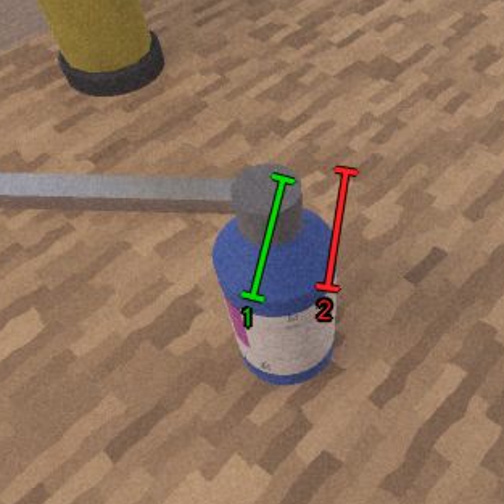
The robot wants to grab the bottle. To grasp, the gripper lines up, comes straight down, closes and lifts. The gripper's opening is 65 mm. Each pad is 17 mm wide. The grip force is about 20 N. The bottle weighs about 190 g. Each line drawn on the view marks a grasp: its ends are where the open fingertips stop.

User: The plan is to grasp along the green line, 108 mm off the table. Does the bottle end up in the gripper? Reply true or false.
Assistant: true
